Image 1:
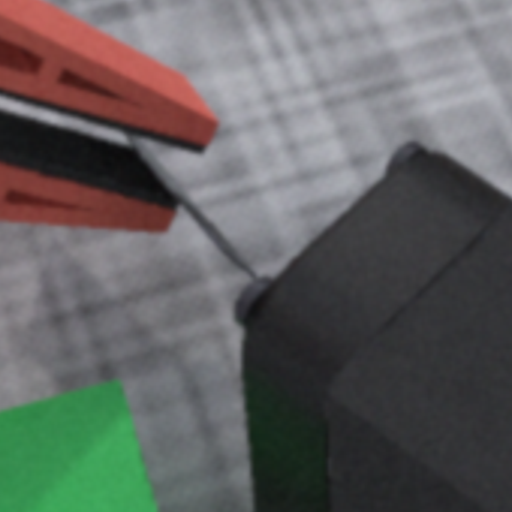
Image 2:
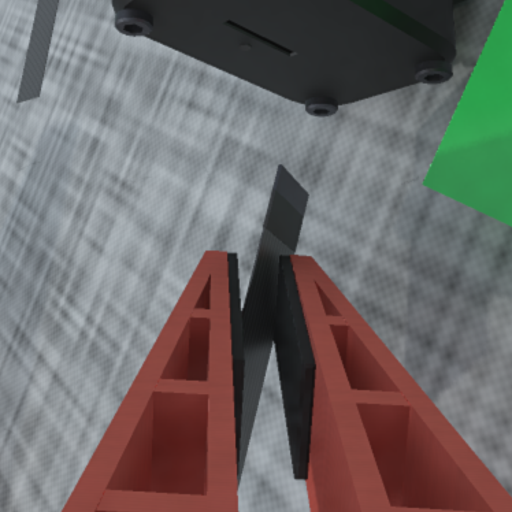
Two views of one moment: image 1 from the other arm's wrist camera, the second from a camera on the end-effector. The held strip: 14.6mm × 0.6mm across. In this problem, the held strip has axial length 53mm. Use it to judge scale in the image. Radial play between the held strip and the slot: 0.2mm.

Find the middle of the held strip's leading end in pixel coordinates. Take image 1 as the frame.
[240, 265]
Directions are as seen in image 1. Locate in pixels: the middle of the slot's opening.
[353, 317]
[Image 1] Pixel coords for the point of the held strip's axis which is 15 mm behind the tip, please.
[170, 182]
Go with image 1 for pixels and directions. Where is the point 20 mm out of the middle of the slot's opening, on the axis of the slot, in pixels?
[226, 226]
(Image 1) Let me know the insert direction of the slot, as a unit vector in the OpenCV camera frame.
[0.77, 0.52, -0.36]
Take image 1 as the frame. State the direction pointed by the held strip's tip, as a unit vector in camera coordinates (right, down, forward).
[0.64, 0.69, -0.34]
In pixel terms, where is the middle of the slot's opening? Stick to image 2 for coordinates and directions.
[261, 39]
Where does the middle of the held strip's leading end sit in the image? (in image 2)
[294, 179]
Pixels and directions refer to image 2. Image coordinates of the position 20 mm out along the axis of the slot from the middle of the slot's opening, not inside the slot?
[257, 158]
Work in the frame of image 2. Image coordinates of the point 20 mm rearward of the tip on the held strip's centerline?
[263, 304]
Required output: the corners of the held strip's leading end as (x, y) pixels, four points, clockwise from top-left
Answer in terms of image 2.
[278, 164], [282, 164], [309, 194], [305, 193]
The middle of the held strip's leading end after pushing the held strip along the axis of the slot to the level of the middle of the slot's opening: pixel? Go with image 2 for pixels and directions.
[296, 63]
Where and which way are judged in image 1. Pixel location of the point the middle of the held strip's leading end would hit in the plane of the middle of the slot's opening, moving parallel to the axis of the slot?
[364, 356]
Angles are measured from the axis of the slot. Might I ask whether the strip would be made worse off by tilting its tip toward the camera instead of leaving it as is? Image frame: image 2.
Yes
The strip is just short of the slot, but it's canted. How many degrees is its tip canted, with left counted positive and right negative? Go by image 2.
-13°
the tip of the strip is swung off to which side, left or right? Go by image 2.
right
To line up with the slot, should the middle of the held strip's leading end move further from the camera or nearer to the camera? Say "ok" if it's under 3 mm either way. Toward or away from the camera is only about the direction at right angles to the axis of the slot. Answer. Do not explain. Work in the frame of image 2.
nearer
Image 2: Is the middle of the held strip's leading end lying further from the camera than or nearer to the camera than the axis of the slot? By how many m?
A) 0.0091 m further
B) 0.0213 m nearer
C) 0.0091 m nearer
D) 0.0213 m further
A
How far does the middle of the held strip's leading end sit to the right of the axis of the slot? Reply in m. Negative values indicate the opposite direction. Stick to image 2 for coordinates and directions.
+0.0058
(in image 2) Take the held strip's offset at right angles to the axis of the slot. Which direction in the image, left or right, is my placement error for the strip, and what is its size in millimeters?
Right, 5.8 mm
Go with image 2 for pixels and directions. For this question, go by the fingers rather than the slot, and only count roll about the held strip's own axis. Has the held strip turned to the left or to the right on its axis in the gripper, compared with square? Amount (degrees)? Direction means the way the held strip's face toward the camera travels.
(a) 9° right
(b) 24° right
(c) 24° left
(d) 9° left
c
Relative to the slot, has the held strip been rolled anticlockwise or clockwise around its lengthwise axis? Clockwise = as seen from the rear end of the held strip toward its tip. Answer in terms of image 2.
clockwise
